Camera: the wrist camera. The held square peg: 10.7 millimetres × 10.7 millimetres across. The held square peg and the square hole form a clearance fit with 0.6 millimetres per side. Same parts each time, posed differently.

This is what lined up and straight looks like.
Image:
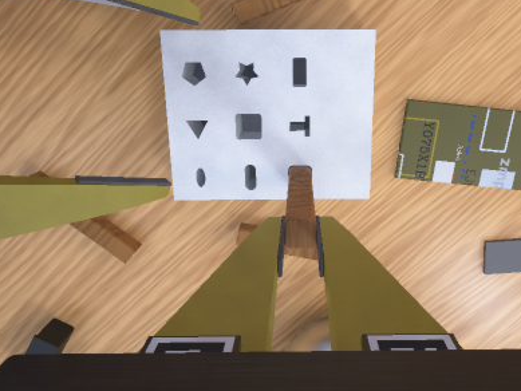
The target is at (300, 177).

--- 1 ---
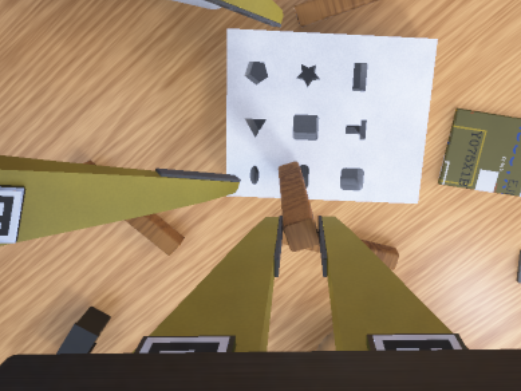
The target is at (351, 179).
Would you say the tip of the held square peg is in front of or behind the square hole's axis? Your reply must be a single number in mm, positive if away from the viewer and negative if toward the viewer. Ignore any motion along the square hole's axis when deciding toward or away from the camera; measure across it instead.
-10
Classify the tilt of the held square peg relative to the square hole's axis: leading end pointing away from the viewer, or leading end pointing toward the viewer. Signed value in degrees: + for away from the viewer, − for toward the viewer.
-3
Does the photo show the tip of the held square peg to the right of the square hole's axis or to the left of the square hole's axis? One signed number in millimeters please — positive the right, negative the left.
-30
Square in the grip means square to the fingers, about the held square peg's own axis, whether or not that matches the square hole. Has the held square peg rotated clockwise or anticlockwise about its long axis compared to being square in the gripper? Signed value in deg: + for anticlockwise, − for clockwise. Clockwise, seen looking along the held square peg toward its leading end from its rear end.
+16
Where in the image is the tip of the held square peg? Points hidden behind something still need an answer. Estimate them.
(290, 173)

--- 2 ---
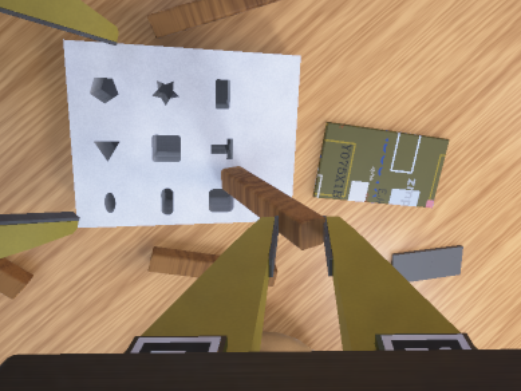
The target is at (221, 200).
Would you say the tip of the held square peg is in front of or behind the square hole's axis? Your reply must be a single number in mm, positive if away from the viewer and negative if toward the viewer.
-11
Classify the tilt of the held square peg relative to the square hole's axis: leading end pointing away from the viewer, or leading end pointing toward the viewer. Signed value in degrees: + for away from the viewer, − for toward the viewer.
-4
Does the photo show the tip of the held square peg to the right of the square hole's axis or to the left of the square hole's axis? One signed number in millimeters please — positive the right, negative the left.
+7
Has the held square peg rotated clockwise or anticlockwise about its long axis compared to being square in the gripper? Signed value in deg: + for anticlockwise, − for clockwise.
-1
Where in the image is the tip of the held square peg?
(231, 177)

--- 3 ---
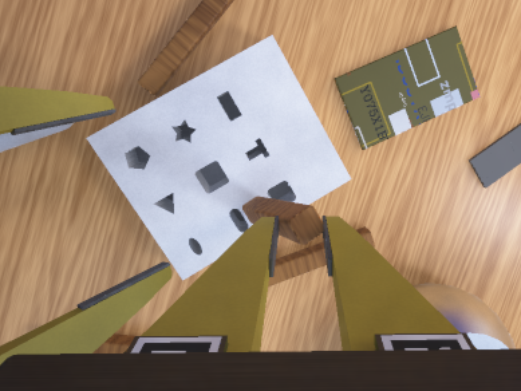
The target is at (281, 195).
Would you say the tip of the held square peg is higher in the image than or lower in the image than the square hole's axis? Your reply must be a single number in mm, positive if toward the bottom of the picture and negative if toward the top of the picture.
+6
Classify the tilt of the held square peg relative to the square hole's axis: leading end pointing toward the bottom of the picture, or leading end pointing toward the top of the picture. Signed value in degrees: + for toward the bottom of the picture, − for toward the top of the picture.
+9
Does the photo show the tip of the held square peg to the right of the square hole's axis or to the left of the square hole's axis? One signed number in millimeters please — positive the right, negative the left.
-14
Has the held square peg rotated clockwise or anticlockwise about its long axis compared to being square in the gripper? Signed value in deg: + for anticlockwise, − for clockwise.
+31
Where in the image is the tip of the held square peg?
(255, 209)

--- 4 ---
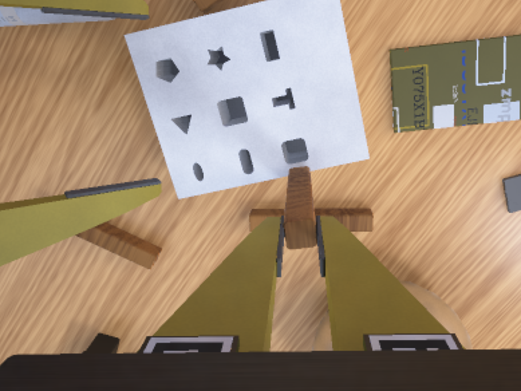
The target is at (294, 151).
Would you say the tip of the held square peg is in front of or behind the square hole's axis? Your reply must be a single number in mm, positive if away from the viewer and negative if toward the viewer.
+13
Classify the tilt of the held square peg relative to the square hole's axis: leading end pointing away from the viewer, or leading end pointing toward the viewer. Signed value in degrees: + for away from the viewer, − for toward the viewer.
+2
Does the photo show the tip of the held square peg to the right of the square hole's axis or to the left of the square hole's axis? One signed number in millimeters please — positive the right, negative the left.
+4
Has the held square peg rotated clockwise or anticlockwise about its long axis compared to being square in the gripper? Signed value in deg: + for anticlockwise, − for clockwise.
+6
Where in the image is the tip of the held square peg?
(300, 177)

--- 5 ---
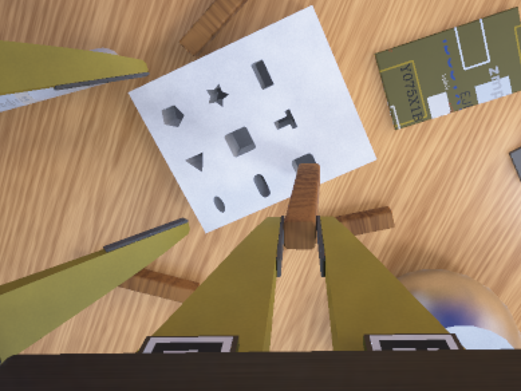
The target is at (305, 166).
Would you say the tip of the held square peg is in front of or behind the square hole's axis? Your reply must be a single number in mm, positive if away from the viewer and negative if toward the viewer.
+1
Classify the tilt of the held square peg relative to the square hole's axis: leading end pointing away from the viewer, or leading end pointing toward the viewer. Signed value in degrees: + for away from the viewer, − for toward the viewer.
-1
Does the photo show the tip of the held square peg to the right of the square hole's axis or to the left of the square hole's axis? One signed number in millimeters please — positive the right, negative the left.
+2
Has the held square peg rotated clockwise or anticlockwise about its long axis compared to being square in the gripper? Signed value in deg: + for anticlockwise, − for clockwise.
+1
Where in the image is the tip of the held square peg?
(309, 173)

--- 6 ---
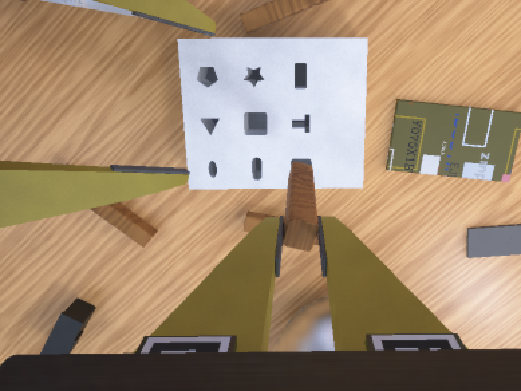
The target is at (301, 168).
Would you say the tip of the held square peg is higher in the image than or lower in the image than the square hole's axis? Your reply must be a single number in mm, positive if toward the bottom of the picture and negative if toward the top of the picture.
-5
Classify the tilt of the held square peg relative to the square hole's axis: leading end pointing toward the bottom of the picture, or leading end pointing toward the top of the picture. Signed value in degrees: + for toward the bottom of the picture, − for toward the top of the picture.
-2
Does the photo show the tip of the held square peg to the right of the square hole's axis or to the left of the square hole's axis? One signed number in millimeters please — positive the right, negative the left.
0
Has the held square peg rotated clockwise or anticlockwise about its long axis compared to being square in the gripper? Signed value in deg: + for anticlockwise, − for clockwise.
-15
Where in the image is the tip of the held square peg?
(300, 173)
